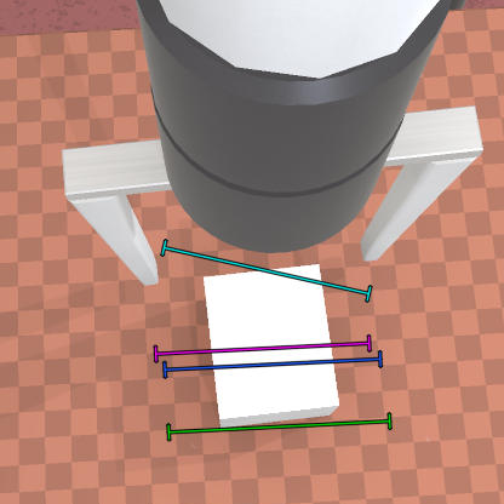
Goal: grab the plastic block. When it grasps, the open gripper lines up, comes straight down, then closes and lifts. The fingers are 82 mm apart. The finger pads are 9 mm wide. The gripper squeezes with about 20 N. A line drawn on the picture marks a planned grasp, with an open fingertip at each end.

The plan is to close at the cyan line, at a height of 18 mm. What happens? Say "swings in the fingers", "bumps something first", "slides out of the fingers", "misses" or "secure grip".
slides out of the fingers
